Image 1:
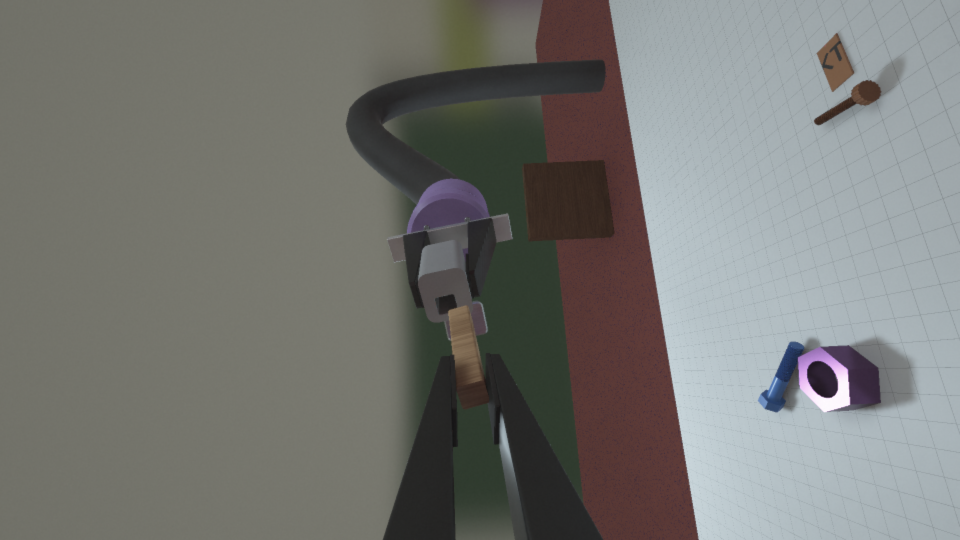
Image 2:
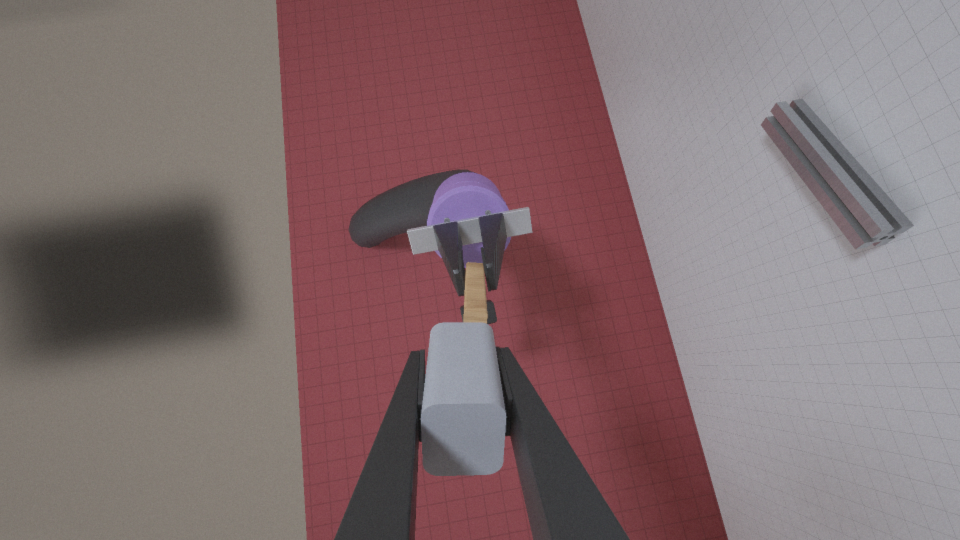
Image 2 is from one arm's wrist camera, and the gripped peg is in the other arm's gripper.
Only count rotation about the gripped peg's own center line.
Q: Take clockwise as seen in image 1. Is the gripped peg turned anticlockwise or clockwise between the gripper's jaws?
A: anticlockwise

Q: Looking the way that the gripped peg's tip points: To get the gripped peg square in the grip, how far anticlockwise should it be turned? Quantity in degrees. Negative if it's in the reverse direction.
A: -15

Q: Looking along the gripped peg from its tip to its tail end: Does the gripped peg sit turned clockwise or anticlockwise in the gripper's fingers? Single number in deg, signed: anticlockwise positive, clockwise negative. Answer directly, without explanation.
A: -15

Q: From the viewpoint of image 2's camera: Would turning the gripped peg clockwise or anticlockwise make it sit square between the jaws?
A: anticlockwise
